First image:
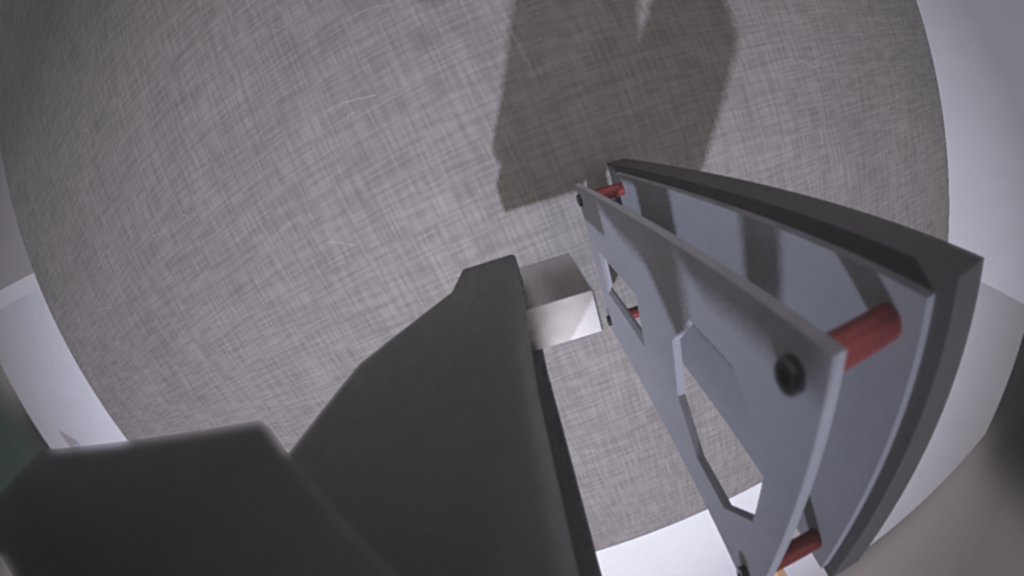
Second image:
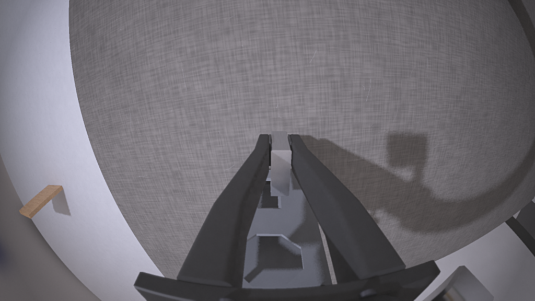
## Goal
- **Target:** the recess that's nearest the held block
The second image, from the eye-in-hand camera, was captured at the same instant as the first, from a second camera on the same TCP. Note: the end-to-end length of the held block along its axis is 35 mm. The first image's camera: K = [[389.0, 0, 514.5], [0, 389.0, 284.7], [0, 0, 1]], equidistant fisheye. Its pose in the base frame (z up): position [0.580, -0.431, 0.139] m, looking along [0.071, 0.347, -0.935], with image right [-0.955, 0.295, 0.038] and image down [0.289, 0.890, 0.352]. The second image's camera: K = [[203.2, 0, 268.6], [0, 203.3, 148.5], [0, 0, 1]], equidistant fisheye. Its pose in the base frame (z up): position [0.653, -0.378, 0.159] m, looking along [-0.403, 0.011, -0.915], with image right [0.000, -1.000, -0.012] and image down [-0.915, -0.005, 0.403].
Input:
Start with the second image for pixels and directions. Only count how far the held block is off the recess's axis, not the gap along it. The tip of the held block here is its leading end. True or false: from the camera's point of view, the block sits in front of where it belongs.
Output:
True
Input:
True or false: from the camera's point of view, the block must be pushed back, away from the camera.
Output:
True
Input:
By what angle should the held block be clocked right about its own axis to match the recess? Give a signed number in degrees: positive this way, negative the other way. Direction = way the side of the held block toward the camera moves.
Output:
-0.7
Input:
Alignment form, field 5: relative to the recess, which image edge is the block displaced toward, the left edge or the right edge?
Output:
Right edge
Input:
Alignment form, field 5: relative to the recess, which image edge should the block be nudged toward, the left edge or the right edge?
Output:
Left edge
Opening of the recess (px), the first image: (619, 293)
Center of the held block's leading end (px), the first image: (584, 286)
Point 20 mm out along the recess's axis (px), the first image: (560, 311)
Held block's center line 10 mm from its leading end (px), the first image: (554, 295)
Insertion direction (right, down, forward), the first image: [0.95, -0.29, -0.07]
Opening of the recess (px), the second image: (269, 191)
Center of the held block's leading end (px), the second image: (278, 182)
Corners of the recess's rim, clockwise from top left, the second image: (262, 179), (277, 179), (278, 206), (260, 206)
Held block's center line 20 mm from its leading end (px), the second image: (279, 158)
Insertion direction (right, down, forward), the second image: [0.00, 0.92, 0.40]
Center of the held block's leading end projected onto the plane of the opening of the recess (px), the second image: (278, 193)
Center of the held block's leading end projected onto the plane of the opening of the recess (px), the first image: (617, 276)
